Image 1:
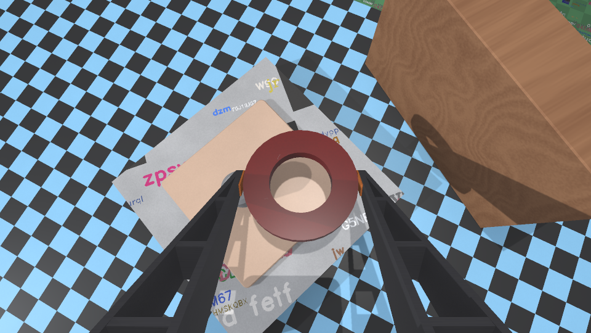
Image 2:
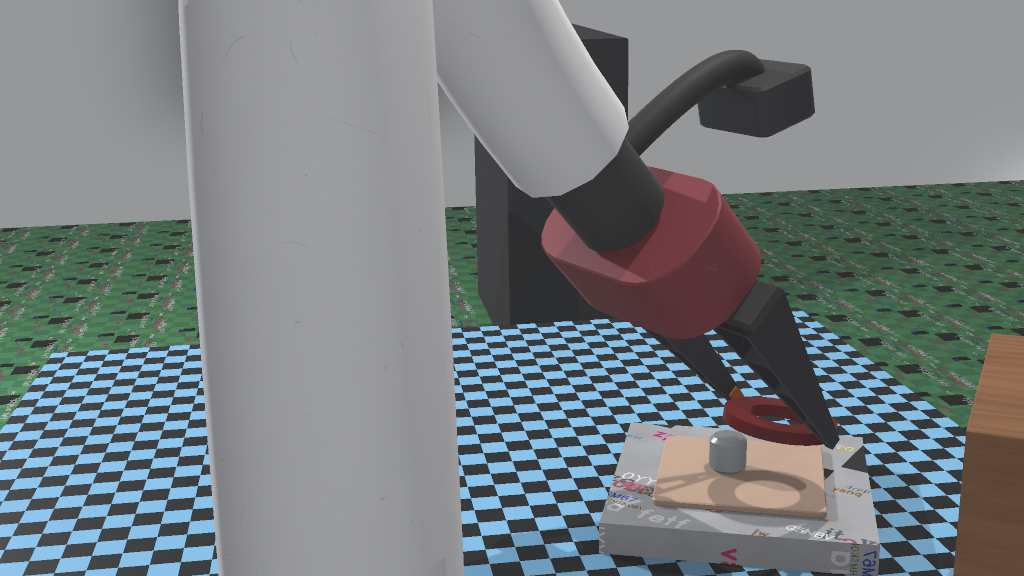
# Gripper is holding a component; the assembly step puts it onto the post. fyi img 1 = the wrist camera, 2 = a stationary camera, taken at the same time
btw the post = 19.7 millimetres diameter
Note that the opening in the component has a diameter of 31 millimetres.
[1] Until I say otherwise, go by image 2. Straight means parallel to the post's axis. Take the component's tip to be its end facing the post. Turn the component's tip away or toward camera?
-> away
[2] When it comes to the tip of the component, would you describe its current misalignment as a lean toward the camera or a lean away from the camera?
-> Toward
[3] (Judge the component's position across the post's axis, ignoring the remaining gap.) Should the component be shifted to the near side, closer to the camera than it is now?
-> No
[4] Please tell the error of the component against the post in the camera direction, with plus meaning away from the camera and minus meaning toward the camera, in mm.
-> -26.8 mm
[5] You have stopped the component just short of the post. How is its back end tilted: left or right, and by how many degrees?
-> Right, 6°
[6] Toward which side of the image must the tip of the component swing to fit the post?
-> Right
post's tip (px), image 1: [237, 187]
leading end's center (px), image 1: [300, 185]
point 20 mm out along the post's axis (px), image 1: [228, 180]
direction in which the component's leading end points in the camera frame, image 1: [0.00, 0.36, 0.93]
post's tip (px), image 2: [728, 435]
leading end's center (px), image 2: [778, 426]
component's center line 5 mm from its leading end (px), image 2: [780, 416]
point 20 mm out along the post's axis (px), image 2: [729, 400]
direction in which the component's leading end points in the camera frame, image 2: [-0.11, 0.97, 0.21]
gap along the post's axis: 17.9 mm
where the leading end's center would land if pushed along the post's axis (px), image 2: [777, 458]
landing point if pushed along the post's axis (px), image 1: [301, 191]
